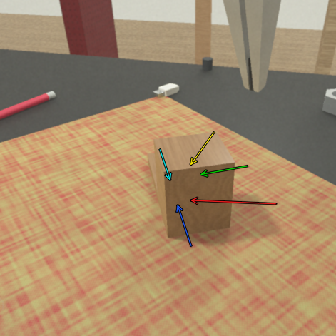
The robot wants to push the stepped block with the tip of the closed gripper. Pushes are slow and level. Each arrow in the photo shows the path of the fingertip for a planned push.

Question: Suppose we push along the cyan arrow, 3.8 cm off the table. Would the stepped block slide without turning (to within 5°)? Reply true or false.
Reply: false
